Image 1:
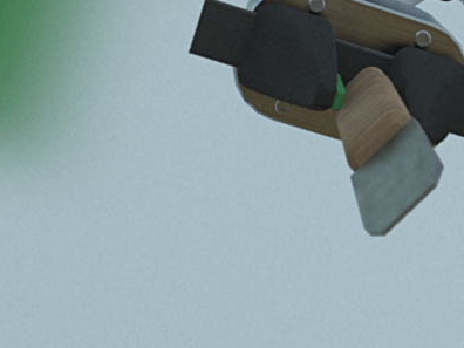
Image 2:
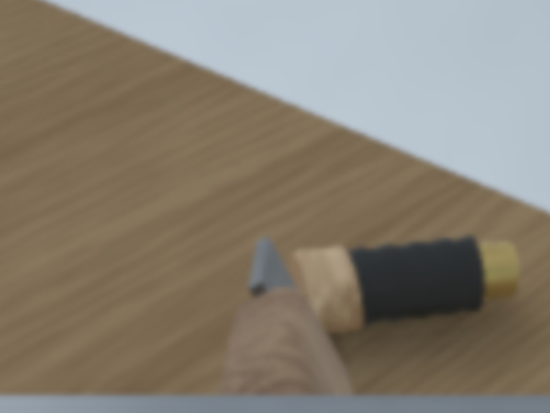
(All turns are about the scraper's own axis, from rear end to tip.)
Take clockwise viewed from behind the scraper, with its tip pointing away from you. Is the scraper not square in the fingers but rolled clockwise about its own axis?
no
